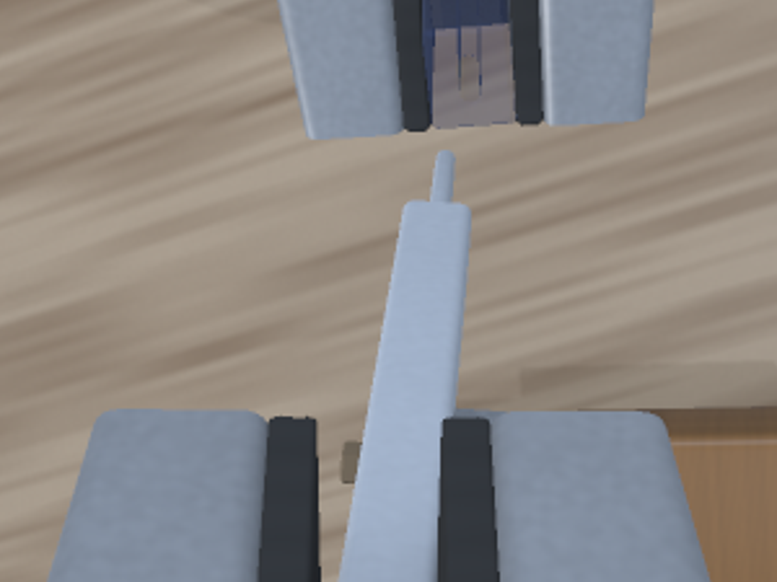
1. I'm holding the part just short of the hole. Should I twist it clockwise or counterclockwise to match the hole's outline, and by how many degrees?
Counterclockwise, 8 degrees.
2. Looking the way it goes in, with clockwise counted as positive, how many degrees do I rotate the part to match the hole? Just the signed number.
-8
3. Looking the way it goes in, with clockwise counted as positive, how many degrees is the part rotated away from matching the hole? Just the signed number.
+8
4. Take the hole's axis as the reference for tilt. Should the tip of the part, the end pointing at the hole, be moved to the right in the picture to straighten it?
No
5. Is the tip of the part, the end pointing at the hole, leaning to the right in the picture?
Yes
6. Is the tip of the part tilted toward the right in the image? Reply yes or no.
yes
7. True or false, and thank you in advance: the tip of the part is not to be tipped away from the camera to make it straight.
True
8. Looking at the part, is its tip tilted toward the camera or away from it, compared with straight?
away
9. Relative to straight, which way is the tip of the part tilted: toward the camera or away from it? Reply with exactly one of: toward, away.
away
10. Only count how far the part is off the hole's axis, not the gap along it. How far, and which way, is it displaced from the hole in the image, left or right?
2 mm left
